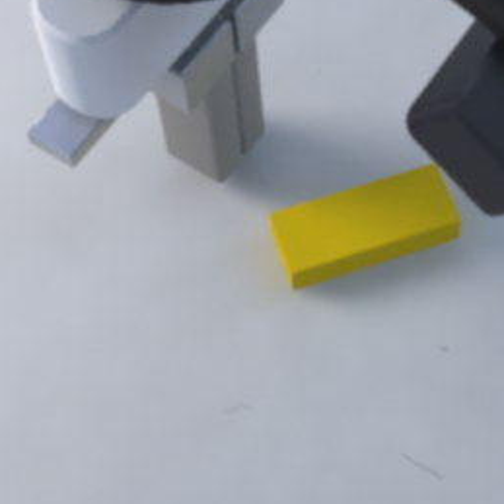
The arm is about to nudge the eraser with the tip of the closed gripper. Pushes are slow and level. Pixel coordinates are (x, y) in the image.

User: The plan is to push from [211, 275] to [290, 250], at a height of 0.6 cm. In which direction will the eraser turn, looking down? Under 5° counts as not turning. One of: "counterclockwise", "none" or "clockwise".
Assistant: none
